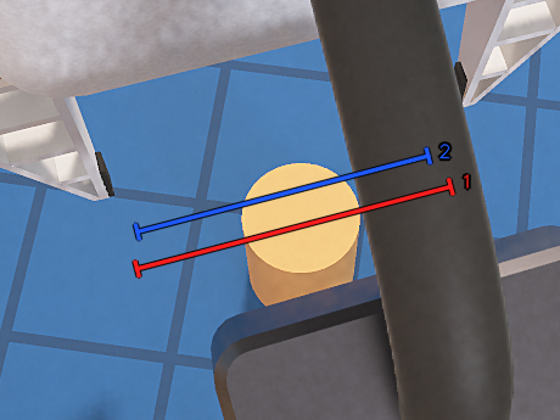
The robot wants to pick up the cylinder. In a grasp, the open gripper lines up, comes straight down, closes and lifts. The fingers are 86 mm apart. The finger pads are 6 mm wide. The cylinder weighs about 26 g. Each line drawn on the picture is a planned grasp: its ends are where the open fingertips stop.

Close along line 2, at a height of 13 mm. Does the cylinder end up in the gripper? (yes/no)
no
